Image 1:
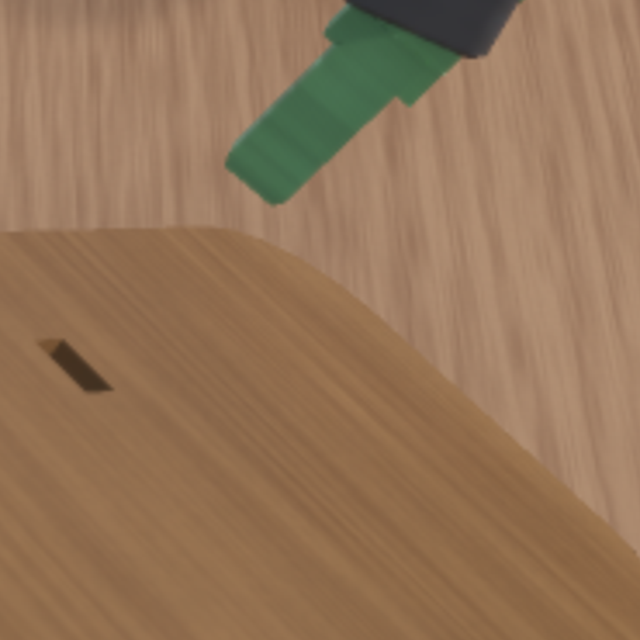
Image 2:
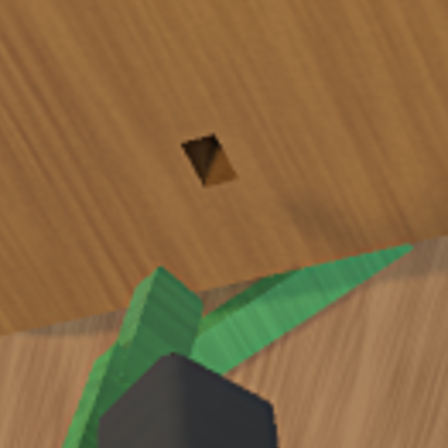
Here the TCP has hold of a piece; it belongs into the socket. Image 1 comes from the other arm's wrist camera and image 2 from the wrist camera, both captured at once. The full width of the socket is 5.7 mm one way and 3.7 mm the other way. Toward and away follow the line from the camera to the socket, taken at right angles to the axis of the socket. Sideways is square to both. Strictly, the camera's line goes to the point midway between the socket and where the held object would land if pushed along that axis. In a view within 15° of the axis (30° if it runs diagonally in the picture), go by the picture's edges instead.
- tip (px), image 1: (250, 180)
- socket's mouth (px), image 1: (74, 365)
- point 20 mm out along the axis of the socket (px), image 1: (236, 147)
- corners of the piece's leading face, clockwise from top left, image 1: (231, 154), (277, 193), (271, 206), (224, 166)
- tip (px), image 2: (171, 290)
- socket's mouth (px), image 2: (209, 161)
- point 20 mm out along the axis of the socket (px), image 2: (182, 318)
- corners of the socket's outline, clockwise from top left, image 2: (180, 143), (214, 133), (238, 178), (204, 187)
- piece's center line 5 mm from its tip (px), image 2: (159, 329)
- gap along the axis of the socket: 18.9 mm
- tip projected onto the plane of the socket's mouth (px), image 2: (199, 144)
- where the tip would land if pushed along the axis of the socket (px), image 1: (95, 385)
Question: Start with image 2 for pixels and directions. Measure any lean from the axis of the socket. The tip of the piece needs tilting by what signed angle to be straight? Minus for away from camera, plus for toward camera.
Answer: +8°
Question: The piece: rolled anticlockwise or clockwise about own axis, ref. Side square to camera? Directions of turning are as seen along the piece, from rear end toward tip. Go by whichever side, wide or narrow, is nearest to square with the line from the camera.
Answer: clockwise
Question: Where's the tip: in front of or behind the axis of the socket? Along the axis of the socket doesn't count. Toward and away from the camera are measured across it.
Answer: in front
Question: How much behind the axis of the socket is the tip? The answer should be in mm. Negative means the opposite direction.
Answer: -1.8
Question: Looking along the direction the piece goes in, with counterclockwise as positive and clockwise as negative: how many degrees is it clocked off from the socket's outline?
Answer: 28°
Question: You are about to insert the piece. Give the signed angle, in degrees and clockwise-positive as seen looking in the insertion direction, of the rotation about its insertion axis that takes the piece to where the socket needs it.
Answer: +28°
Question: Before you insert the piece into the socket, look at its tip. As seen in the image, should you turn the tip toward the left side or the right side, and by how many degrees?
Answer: The left side, 4 degrees
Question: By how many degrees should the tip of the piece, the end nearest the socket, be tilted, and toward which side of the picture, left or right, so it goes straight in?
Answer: 4° to the left
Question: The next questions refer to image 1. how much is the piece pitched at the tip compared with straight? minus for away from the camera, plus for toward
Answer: -4°
